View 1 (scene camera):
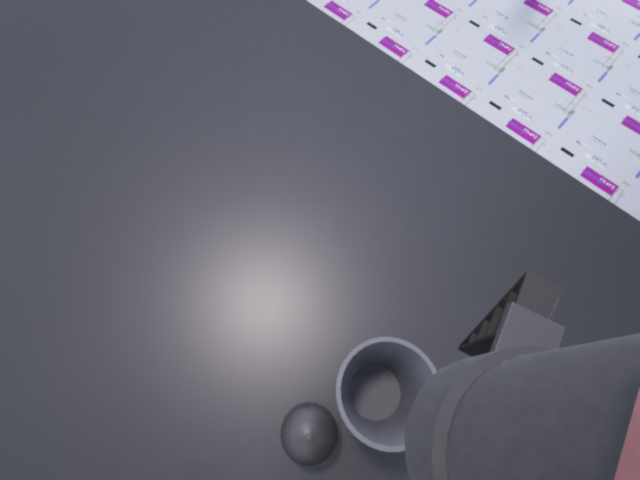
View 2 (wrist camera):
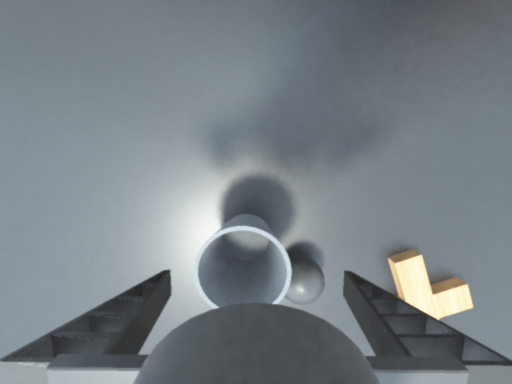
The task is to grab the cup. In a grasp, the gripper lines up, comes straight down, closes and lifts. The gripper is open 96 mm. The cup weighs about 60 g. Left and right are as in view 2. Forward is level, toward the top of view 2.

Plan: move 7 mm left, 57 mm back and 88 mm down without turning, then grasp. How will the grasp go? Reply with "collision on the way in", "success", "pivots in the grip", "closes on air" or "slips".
slips

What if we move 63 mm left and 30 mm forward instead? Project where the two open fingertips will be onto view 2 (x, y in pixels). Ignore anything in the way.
(52, 231) and (229, 231)

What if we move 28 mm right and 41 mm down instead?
(229, 253) and (364, 253)

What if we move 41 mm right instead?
(244, 282) and (417, 283)

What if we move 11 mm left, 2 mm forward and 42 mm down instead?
(174, 250) and (309, 251)
